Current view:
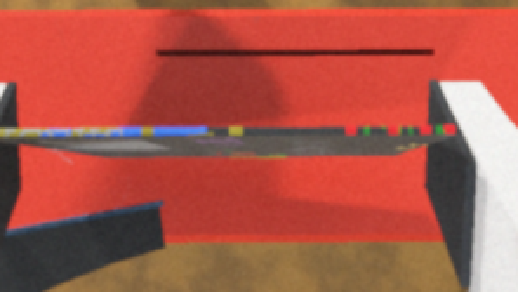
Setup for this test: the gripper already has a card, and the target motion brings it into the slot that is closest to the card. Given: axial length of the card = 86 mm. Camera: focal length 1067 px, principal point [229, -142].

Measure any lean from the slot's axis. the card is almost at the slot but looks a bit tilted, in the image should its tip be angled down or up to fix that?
its tip should be angled up.
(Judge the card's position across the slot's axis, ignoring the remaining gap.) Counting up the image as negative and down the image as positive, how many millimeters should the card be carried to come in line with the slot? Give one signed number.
-19.2 mm
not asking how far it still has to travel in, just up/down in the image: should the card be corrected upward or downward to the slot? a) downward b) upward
b
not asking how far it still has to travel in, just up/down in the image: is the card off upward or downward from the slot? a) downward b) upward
a
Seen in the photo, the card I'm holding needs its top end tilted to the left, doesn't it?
No
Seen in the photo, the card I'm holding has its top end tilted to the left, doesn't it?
Yes
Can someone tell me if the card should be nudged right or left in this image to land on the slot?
It should be nudged right.
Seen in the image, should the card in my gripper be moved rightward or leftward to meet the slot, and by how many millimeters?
Rightward, 9.3 mm
